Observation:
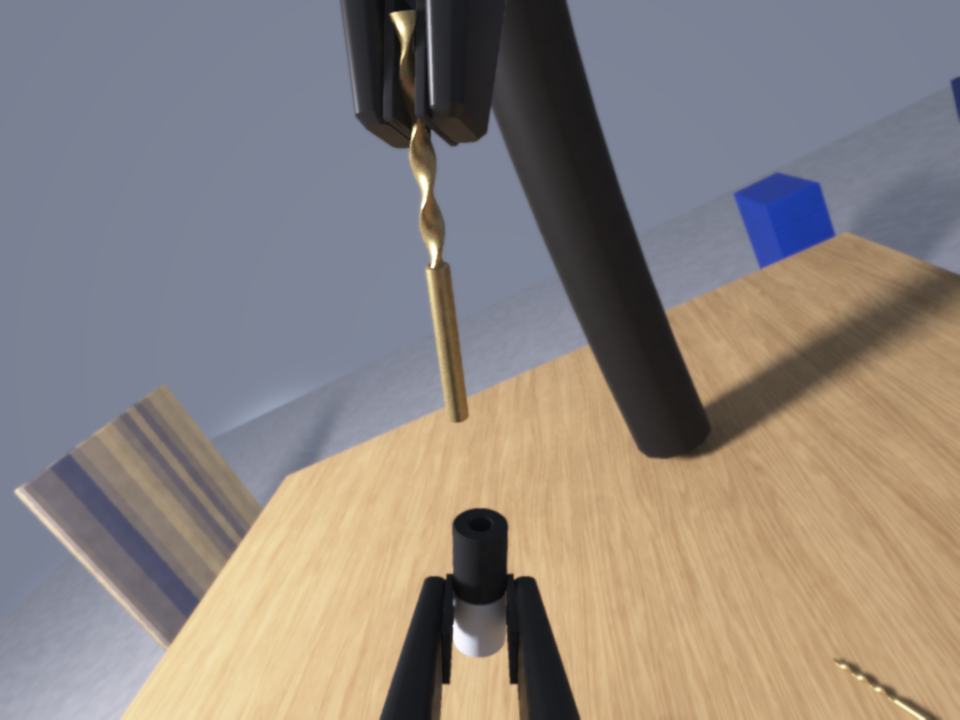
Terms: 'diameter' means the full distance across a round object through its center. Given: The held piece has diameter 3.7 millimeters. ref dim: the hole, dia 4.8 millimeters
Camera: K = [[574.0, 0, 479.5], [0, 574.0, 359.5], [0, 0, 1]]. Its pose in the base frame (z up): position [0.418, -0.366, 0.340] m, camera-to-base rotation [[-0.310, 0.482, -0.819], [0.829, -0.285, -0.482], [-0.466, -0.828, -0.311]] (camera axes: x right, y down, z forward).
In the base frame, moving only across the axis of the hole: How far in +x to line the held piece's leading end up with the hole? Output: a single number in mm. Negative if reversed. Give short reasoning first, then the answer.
Move right ≈ 4.0 mm, along [-0.33, 0.82, -0.47]
Move away from the camera ≈ 12.3 mm, along [-0.93, -0.37, 0.00]
x: 4.0 × -0.33 + 12.3 × -0.93 = -12.8 mm
=> -12.8
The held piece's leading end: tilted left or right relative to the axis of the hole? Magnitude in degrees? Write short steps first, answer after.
Leading end at x=458, y=418
50 mm back along its center line: x=414, y=97
If it were straight, that would be at x=454, y=96
The difference has a component of 38.7 px left
At about 7.29 px/mm, that's 38.7 / 7.29 = 5.3 mm
Its back end leans asin(5.3 / 50) = 6° that way, so its leading end points right
=> 6 deg right
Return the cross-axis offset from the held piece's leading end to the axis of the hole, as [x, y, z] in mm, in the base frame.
[-12.7, -1.2, -1.9]
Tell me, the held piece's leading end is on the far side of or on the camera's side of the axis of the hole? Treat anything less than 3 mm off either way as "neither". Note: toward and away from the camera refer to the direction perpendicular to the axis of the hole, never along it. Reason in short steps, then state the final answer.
Leading end at x=458, y=418, hole at x=480, y=523
Gap along the axis ≈ 30.1 mm
Pushed straight in, it lands at x=459, y=563
Its miss has a component of 39.7 px towards the camera
Scale that way ≈ 3.24 px/mm
Offset = 39.7 / 3.24 = 12.3 mm
=> camera's side
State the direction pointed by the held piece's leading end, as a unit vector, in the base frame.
[0.07, -0.37, -0.93]
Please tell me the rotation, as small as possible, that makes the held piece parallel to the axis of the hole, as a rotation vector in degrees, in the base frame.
[-4, -6, 2]
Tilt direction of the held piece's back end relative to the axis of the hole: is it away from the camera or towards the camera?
towards
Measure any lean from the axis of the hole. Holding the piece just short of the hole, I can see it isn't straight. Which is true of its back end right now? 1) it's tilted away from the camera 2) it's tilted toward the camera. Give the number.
2
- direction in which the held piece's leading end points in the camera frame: [0.10, 0.91, 0.41]
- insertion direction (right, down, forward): [0.00, 0.94, 0.34]
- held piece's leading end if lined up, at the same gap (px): x=480, y=390
